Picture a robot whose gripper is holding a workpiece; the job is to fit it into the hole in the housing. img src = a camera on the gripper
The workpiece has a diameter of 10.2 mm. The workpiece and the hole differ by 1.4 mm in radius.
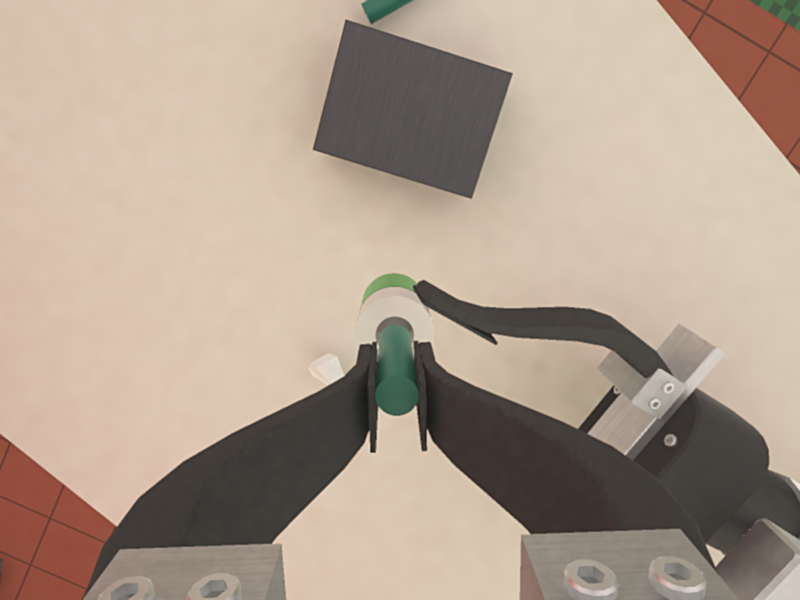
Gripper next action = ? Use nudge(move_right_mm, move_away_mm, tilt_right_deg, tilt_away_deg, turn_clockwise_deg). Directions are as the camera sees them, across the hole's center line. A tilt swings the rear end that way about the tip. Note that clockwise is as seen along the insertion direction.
nudge(-0.1, 0.6, 0, 0, 0)
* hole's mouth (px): (394, 335)
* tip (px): (395, 339)
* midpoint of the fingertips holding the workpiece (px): (396, 368)
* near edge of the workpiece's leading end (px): (394, 324)
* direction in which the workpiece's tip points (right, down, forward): [-0.02, -0.21, 0.98]
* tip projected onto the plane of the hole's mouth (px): (395, 333)
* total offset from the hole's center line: 1 mm
